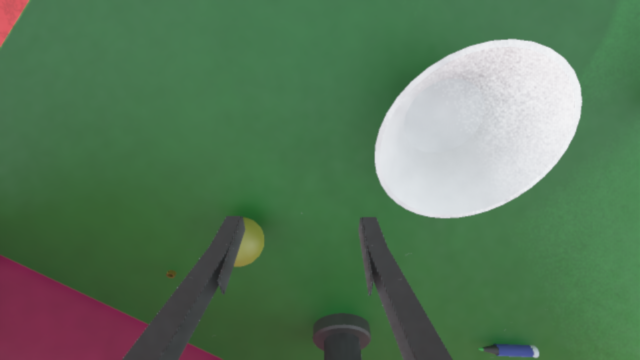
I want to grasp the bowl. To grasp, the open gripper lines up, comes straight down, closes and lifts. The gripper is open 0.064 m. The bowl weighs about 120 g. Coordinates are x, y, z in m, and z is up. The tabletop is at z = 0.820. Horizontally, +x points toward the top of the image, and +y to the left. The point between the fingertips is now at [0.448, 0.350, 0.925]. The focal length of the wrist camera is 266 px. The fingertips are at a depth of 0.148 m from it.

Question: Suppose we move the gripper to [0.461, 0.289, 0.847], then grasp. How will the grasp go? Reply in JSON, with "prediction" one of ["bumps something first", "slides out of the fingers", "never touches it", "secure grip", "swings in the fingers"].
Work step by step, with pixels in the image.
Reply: Open fingertips: [344, 140] and [427, 140]
Their height above the table: 0.027 m
Way in: clear.
The fingers overlap it by 0.027 m from their tips.
Width at the pads: 0.020 m
Once gripped, the pads press on it about 20° from head-on.
Weight: about 120 g
Center of mass: [453, 128], 0.055 m horizontally from the middle of where it's gripped
That's more twist than the pads can resist.
Answer: {"prediction": "swings in the fingers"}

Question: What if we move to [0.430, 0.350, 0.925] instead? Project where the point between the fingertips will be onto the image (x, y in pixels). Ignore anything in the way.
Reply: [302, 246]

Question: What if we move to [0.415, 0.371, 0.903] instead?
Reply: [274, 235]

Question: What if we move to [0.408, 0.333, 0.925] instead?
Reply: [329, 269]

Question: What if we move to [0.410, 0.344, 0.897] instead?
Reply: [313, 234]

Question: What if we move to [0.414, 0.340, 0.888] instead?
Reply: [319, 221]

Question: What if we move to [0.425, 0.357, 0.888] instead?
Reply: [295, 209]

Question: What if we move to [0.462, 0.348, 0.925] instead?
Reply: [303, 204]

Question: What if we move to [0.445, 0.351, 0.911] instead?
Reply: [300, 210]
